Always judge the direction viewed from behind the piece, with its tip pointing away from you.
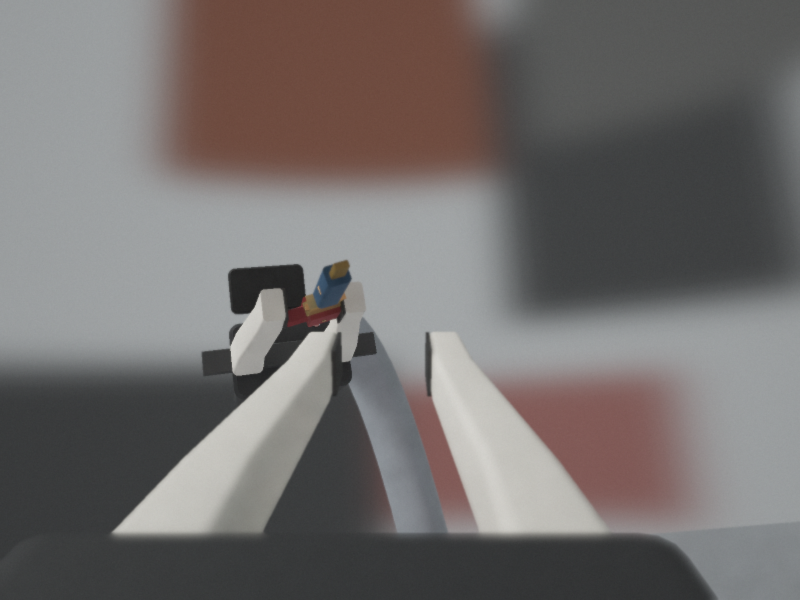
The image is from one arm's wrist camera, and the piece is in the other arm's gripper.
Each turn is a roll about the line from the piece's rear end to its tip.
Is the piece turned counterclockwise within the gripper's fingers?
No
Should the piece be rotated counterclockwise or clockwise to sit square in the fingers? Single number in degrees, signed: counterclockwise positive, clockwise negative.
11
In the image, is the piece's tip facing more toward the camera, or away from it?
Toward
